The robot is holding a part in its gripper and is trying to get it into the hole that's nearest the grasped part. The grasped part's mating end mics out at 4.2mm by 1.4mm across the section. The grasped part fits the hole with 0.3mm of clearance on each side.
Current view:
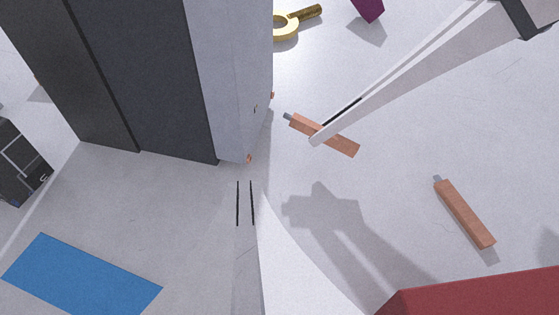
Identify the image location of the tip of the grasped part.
x=283, y=114

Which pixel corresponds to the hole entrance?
x=254, y=110

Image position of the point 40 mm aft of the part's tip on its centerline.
x=345, y=146

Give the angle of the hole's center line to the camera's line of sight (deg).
77°

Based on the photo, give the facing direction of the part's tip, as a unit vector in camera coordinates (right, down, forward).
[-0.89, -0.46, 0.08]

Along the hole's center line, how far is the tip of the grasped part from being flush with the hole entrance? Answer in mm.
16 mm

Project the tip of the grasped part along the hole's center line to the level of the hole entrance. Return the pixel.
x=256, y=109

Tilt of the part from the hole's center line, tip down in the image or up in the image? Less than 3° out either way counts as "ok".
up

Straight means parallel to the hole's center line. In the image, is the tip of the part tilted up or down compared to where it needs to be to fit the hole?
up

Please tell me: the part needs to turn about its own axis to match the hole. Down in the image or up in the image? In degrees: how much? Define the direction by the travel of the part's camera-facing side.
Unclear from this view: probably between 55° up and 9° down. A closer look or another angle would help.

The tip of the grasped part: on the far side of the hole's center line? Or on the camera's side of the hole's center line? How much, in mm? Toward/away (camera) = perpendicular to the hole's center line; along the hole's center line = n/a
Can't tell exactly from this view: probably between 3 mm to the far side and 14 mm to the far side. A closer look or another angle would help.
